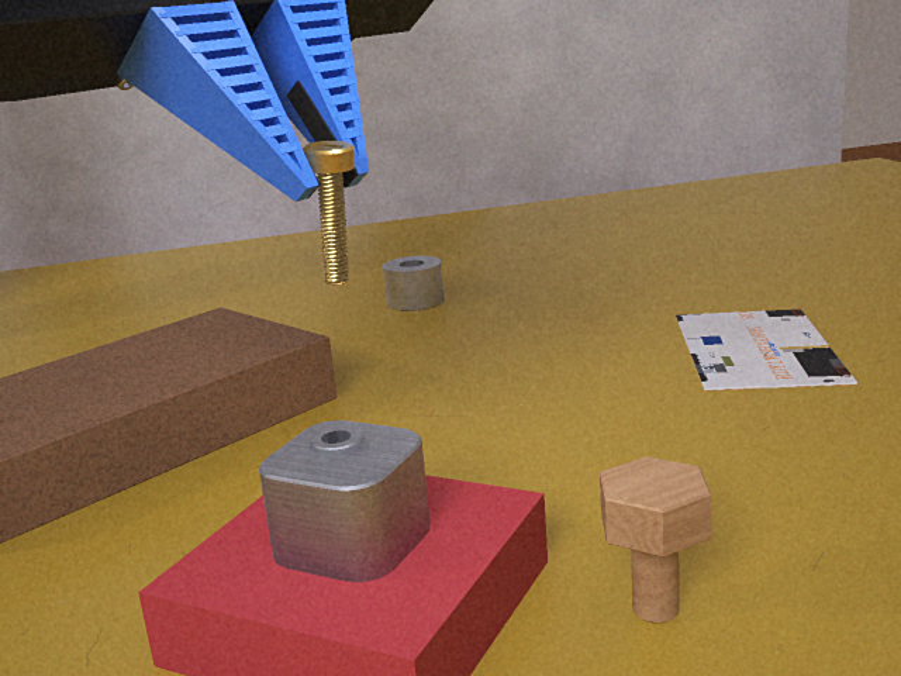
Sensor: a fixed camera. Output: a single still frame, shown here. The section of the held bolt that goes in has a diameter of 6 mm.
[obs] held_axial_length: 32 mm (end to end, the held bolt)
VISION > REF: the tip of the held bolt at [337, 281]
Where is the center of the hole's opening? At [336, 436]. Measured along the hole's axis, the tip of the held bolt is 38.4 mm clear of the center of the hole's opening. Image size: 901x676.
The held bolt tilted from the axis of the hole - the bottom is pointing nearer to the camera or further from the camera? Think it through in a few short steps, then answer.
If it were straight, the held bolt would be seen about 75° from end-on
It's seen about 70° from end-on
Its tail end leans 75 - 70 = 5° nearer to the camera, so its bottom points further from the camera
Answer: Further
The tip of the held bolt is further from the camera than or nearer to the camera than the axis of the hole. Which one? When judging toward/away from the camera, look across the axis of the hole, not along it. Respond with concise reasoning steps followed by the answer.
Bottom at [337, 281], hole at [336, 436]
Gap along the axis ≈ 38.4 mm
Pushed straight in, it lands at [355, 431]
Its miss has a component of 2.3 px further from the camera
Scale that way ≈ 1.68 px/mm
Offset = 2.3 / 1.68 = 1.4 mm
Answer: Further
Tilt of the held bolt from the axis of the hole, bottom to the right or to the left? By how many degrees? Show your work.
Bottom at [337, 281]
30 mm back along its center line: [328, 152]
If it were straight, that would be at [321, 151]
The difference has a component of 7.0 px to the right
At about 4.56 px/mm, that's 7.0 / 4.56 = 1.5 mm
Its tail end leans asin(1.5 / 30) = 3° that way, so its bottom points to the left
Answer: Left, 3°
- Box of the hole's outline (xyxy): [321, 430, 351, 443]
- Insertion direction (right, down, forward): [0.08, 0.94, 0.33]
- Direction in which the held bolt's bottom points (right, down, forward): [0.02, 0.92, 0.40]
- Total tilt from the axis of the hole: 5°
